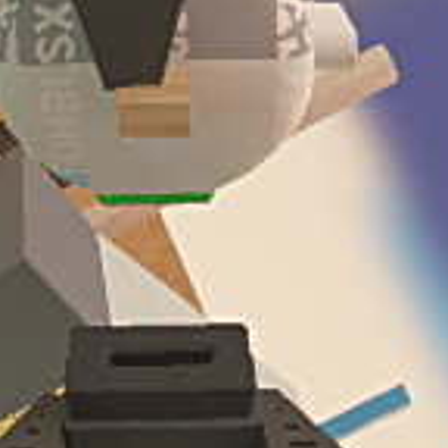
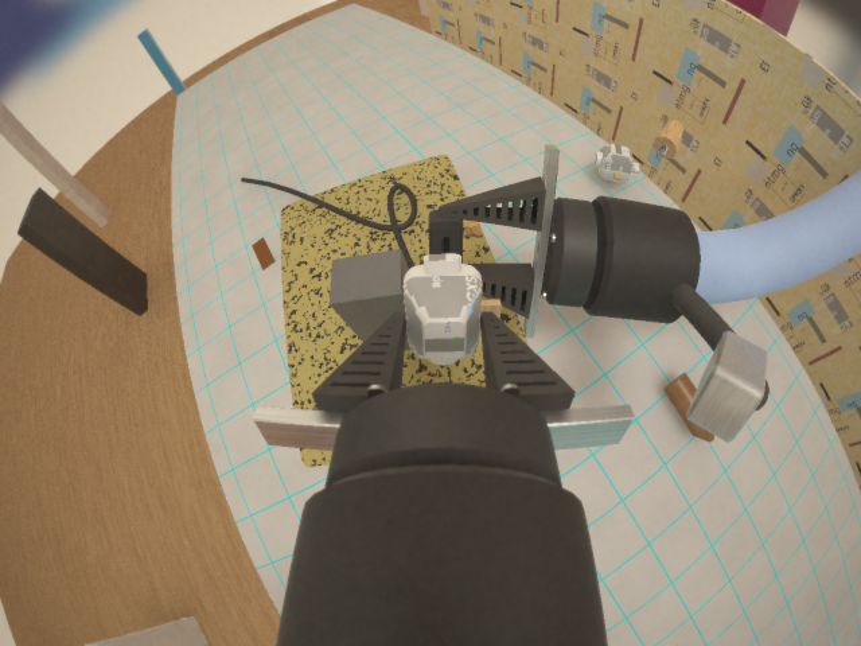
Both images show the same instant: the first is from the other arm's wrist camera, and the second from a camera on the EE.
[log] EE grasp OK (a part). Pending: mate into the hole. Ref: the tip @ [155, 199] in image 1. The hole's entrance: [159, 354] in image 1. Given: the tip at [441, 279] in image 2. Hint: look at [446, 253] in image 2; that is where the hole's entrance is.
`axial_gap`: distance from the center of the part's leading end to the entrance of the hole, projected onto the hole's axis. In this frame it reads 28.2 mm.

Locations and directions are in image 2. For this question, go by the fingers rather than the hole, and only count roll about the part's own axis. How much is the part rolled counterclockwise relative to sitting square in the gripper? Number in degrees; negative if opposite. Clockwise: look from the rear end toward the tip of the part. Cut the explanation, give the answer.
0
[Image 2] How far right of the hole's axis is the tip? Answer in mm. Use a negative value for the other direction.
-3.1
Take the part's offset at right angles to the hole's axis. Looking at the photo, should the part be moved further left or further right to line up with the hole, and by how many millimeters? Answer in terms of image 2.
Further right, 3.1 mm
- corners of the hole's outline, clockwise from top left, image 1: [107, 348], [212, 346], [213, 361], [106, 363]
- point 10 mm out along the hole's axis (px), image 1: [158, 308]
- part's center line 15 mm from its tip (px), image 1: [153, 109]
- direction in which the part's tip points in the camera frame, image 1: [0.03, 0.67, 0.74]
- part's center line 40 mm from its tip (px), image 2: [444, 332]
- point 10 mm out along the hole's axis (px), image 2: [446, 261]
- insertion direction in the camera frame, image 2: [0.01, -0.61, 0.79]
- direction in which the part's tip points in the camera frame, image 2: [0.00, -0.61, 0.79]
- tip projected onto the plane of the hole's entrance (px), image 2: [440, 253]
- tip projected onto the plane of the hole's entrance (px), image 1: [159, 342]
